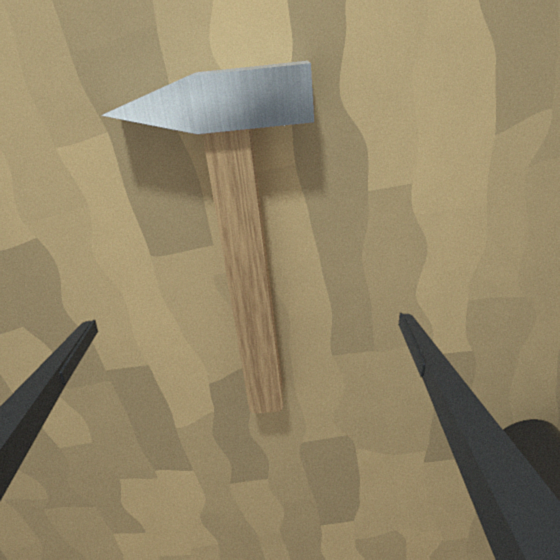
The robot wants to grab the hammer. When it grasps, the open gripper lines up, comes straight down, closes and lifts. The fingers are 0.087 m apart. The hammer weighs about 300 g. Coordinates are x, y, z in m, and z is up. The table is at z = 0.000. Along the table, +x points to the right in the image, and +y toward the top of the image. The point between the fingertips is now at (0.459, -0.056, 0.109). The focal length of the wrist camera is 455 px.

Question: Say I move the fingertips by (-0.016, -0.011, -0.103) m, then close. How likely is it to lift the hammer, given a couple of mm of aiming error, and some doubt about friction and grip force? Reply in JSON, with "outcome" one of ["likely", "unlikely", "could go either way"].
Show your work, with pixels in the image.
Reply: Open fingertips: (140, 229) and (315, 225)
Their height above the table: 0.006 m
Way in: clear.
The fingers overlap it by 0.010 m from their tips.
Width at the pads: 0.019 m
Once gripped, the pads press on it head-on.
Weight: about 300 g
Center of mass: (232, 124), 0.050 m horizontally from the middle of where it's gripped
The pads can hold that.
Answer: {"outcome": "likely"}

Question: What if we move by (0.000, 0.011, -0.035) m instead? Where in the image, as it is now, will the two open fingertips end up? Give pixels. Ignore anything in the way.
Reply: (126, 242) and (378, 237)

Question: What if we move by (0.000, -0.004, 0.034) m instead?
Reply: (48, 420) and (432, 412)

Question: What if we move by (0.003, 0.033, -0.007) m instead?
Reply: (93, 207) and (418, 200)

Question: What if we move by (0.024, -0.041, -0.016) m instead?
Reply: (199, 393) and (439, 388)

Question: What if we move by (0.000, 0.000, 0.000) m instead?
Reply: (97, 325) and (399, 318)

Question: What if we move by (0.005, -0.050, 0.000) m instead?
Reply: (140, 448) and (396, 442)

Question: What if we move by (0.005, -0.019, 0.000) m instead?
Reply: (125, 376) and (407, 370)
